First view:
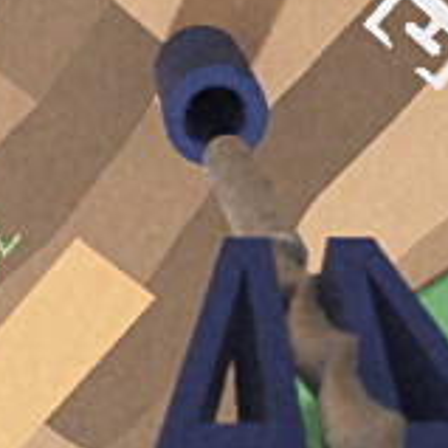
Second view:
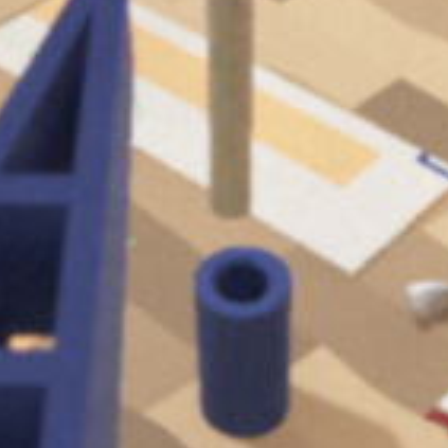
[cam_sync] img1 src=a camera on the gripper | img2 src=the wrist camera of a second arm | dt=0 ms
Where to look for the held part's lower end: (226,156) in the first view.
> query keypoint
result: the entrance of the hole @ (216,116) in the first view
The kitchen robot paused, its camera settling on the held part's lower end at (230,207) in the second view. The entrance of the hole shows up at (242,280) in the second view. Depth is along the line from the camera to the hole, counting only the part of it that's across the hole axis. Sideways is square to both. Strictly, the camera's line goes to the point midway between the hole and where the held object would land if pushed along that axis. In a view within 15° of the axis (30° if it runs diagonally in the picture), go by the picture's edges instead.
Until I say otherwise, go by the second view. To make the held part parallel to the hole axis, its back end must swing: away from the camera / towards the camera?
Away

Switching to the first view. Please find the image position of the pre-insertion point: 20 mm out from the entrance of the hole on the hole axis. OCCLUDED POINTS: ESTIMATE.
(235,166)

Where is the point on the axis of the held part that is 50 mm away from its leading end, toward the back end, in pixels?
(315,333)

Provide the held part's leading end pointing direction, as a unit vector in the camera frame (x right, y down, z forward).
[-0.03, -0.40, 0.92]

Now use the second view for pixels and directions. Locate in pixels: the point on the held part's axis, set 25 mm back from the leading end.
(230,39)

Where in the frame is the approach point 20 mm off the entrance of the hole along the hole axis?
(240,156)

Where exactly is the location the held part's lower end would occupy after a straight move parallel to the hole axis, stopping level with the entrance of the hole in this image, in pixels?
(232,279)

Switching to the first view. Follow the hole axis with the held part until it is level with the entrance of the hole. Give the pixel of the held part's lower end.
(215,127)

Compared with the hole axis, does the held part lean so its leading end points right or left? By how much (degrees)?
Left, 2°
